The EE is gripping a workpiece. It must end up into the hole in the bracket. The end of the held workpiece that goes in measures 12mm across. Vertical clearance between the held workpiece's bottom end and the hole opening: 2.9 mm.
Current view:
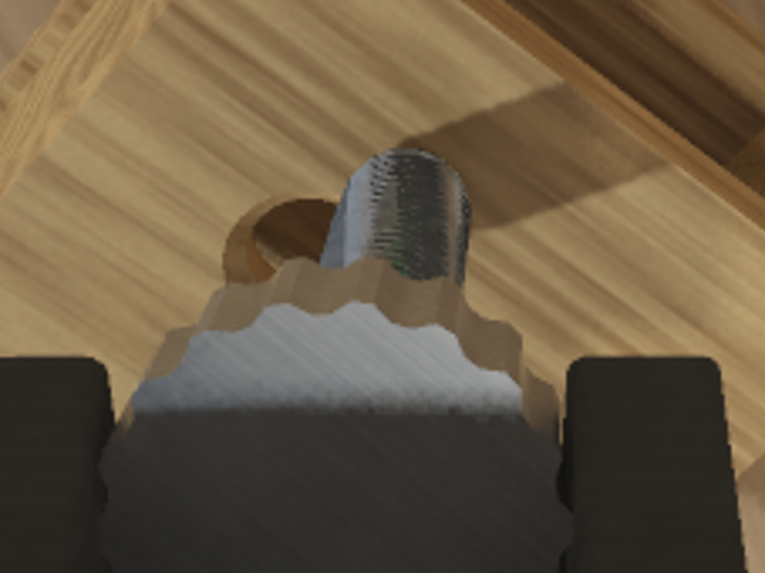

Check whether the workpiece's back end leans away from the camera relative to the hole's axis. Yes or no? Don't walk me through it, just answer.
no
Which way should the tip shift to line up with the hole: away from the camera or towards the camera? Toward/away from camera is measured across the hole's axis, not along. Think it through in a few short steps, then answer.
Tip at (406, 209), hole at (310, 266)
Gap along the axis ≈ 2.9 mm
Pushed straight in, it lands at (407, 192)
Its miss has a component of 82.3 px towards the camera
Scale that way ≈ 9.19 px/mm
Offset = 82.3 / 9.19 = 9.0 mm
Final answer: away
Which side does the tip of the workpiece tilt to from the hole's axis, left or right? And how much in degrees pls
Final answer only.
right, 3°
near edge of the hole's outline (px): (315, 210)
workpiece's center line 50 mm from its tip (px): (359, 413)
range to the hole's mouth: 20.5 cm
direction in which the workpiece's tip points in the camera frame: [0.05, -0.21, 0.98]
